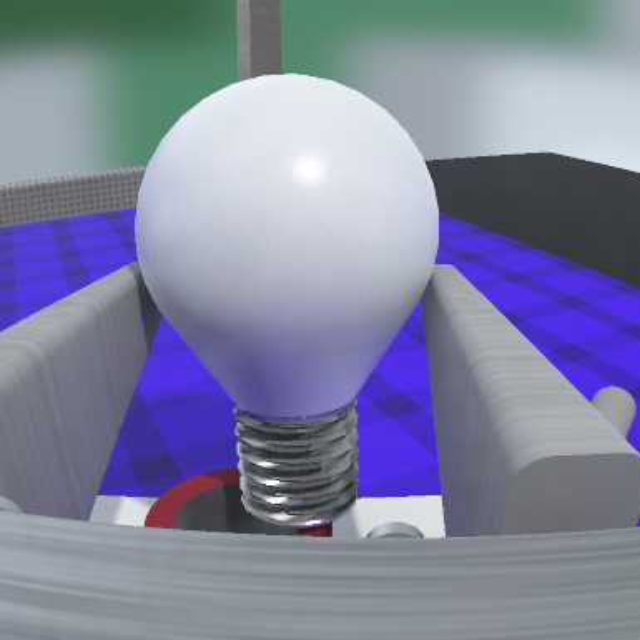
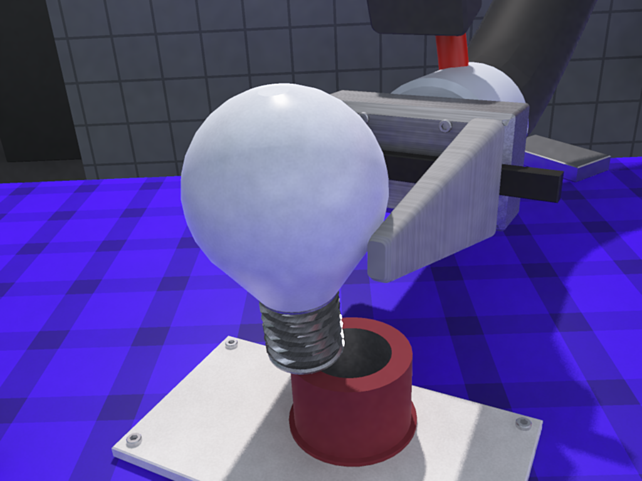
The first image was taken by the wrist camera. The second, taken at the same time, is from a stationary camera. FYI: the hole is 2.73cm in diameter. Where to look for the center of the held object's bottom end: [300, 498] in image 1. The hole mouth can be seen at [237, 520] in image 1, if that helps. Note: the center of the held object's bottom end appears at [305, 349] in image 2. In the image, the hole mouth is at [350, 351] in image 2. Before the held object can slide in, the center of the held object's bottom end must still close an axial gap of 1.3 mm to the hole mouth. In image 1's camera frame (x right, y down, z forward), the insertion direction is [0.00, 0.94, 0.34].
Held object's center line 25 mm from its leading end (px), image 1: [294, 394]
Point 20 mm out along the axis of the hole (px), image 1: [228, 442]
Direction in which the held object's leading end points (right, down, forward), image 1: [0.02, 0.97, 0.24]
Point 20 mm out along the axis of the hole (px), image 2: [348, 300]
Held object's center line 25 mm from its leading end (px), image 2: [297, 288]
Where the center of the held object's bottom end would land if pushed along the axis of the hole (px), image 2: [305, 352]
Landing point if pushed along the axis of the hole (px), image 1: [300, 503]
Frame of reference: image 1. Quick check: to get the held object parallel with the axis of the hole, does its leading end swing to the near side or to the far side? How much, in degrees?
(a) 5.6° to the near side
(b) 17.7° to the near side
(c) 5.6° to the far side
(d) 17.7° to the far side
c
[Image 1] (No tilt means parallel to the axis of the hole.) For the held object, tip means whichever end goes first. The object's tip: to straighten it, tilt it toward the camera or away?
Away, by 5.6°.
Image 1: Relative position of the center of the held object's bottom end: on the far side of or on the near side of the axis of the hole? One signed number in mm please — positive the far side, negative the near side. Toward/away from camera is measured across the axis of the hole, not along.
+4
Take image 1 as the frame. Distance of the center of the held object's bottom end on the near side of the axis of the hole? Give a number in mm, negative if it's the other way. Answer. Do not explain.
-4
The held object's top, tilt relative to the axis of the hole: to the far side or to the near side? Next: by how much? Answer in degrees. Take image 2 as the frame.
Near side, 5.3°
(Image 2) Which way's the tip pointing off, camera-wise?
Away from the camera.
